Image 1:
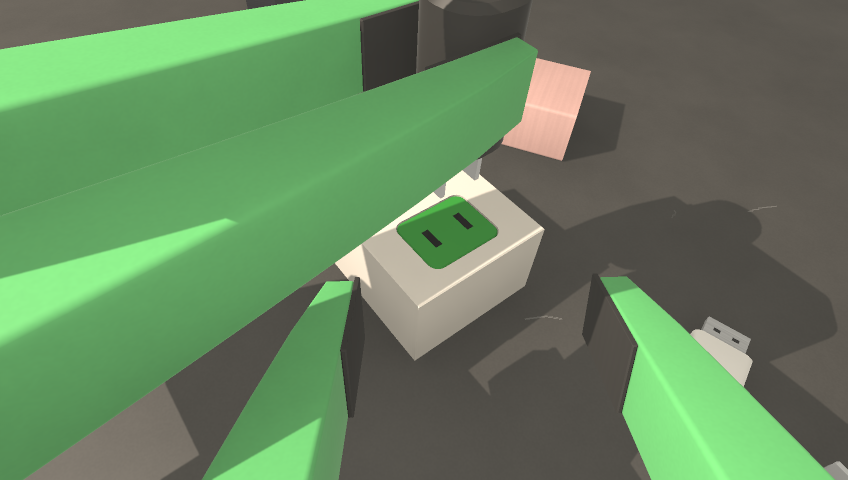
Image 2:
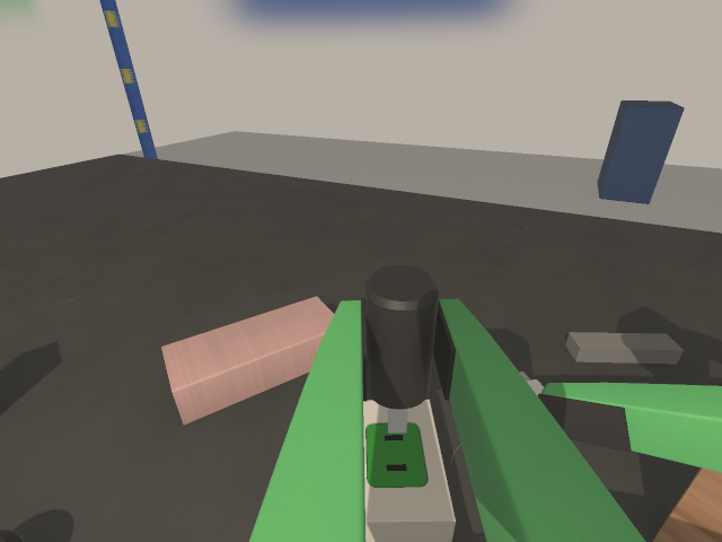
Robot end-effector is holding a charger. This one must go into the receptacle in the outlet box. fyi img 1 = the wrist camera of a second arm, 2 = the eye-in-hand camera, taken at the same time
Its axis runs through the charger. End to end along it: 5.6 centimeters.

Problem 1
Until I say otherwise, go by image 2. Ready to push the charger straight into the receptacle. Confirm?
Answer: Yes. It's lined up and straight, so slide it straight in.
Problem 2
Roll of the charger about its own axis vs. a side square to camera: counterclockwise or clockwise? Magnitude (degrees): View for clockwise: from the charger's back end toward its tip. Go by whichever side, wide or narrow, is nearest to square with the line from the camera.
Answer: Counterclockwise, 7.2°
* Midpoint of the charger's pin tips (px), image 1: (452, 183)
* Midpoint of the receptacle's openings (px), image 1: (447, 229)
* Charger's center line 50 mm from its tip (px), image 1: (474, 10)
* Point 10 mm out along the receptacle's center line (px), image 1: (450, 207)
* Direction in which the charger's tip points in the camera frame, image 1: [-0.05, 0.65, 0.76]
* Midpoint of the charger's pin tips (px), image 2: (395, 416)
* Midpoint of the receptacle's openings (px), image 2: (395, 452)
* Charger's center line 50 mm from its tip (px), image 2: (400, 299)
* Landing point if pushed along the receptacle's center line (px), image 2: (393, 452)
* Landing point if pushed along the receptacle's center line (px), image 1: (446, 228)
